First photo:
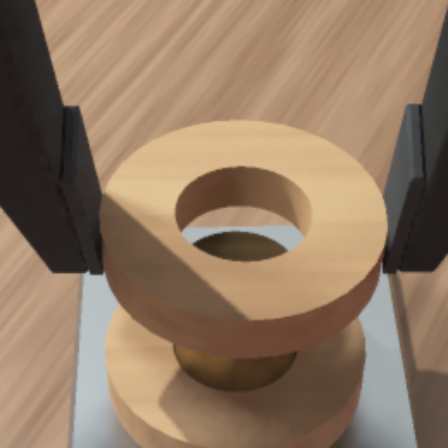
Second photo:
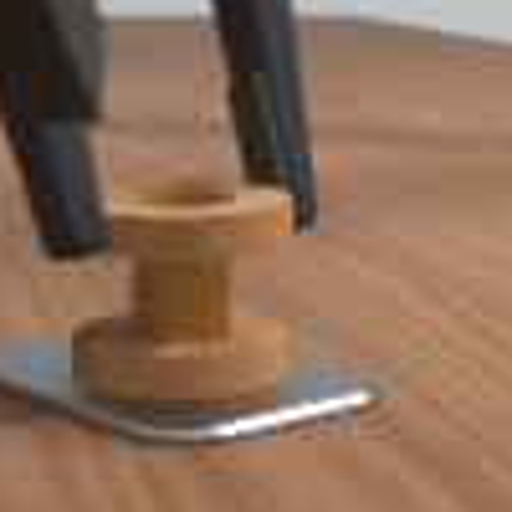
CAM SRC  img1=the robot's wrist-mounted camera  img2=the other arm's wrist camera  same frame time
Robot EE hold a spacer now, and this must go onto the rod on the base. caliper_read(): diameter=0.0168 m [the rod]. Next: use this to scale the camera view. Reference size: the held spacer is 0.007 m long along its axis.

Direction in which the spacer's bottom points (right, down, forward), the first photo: [-0.03, 0.68, 0.74]
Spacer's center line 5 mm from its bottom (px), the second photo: (182, 211)
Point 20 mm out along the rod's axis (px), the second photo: (180, 136)
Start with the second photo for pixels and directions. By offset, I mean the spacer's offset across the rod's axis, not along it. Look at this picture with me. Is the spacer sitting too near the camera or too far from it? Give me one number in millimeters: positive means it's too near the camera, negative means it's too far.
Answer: +1.8 mm
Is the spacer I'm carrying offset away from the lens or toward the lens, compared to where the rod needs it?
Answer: It's offset toward the lens.
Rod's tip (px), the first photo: (236, 276)
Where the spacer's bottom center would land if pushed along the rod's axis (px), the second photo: (183, 256)
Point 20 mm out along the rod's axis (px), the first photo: (238, 158)
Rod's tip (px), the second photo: (180, 255)
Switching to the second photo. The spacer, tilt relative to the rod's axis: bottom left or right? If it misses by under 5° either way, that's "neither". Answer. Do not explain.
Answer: neither
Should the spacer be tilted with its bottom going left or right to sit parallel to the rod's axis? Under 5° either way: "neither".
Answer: neither
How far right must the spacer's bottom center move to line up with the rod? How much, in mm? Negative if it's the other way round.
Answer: -0.4
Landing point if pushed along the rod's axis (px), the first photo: (241, 266)
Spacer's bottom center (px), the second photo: (183, 240)
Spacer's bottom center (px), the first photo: (242, 252)
